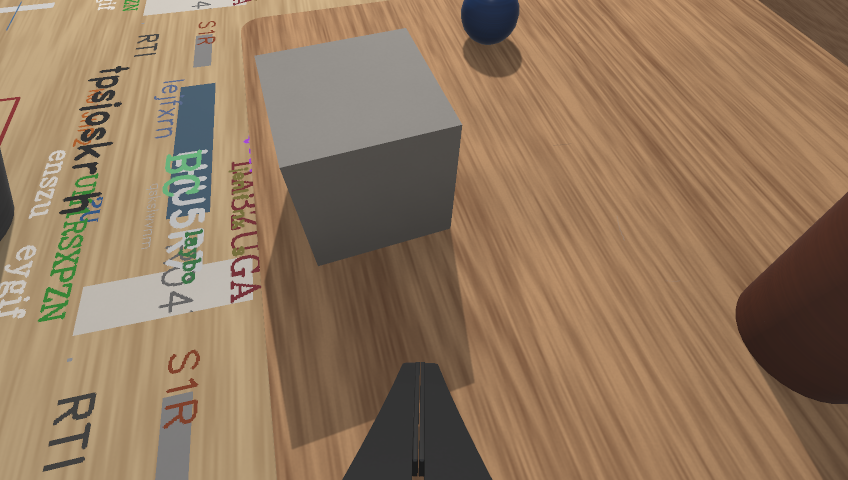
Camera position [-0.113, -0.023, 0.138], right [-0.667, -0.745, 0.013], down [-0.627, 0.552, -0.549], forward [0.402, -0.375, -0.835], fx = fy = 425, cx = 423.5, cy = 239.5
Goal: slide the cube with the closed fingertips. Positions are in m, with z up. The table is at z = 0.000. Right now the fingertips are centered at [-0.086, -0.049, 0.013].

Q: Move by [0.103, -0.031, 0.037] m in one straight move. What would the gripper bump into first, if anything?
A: The cube

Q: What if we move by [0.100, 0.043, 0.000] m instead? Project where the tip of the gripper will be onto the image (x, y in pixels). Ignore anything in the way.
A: [139, 235]

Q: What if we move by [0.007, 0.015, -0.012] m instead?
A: [369, 393]

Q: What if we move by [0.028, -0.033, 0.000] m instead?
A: [436, 245]

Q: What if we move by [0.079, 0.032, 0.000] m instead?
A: [195, 257]

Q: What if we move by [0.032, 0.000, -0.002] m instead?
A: [355, 297]
